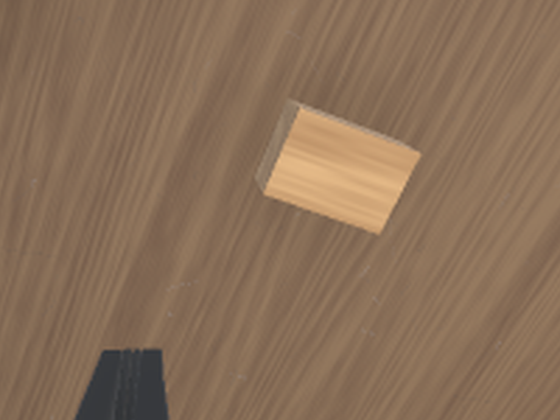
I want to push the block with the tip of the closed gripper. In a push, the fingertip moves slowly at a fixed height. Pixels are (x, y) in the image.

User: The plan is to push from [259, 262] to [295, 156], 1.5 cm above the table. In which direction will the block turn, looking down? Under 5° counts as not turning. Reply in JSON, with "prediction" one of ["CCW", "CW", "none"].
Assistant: {"prediction": "CW"}
